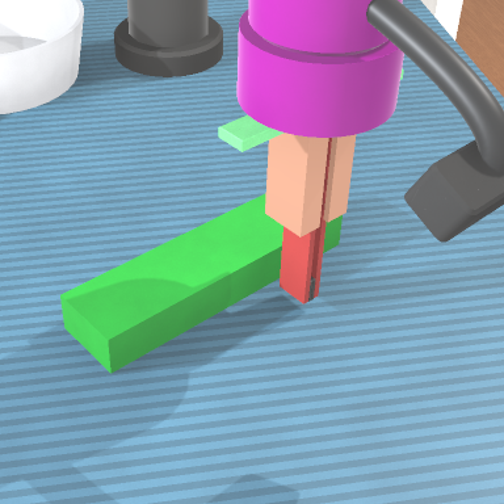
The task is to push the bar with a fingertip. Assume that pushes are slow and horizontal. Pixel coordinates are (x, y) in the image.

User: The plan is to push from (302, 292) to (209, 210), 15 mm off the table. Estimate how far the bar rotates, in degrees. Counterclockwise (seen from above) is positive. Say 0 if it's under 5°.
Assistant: 42
